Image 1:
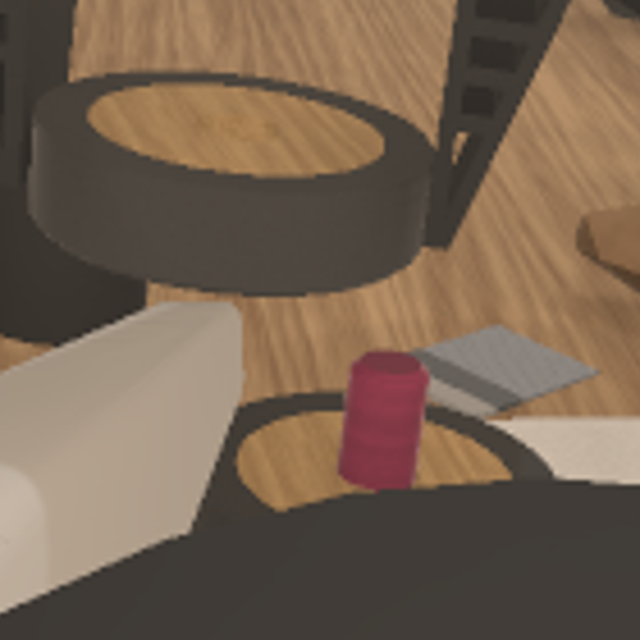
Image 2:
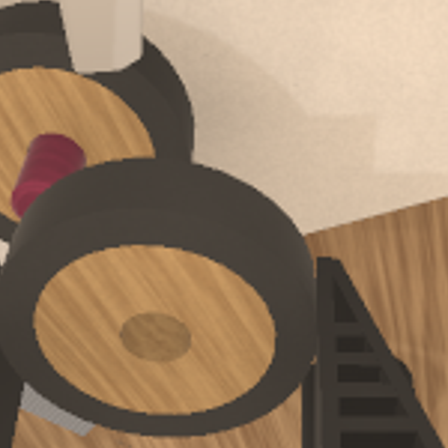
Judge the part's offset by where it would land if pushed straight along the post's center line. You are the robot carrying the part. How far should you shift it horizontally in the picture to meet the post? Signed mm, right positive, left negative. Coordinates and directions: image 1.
+17.6 mm

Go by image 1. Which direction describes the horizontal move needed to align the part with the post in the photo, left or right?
Right

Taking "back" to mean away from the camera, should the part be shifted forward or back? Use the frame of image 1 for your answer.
forward

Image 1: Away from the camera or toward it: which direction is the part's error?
Away from the camera.
